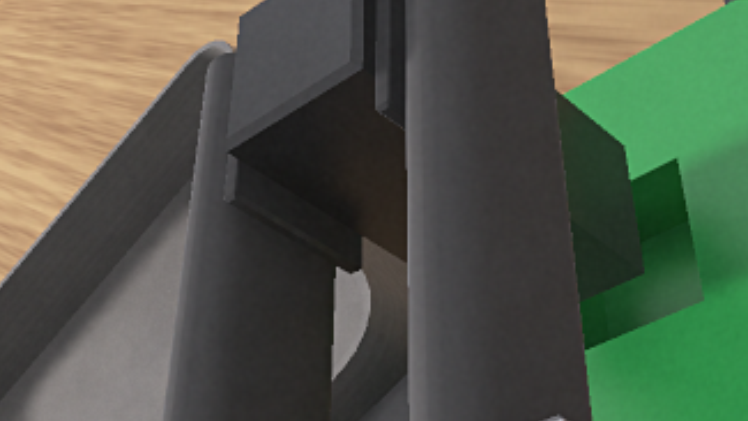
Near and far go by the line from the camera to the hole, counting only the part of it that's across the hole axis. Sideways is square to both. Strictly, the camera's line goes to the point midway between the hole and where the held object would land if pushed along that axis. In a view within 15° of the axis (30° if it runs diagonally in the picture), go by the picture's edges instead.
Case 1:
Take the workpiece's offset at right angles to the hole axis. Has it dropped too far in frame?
Yes
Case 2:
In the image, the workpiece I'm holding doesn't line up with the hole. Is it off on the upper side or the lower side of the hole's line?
lower
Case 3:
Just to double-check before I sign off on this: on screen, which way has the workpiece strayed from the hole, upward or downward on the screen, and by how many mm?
Downward, 1 mm
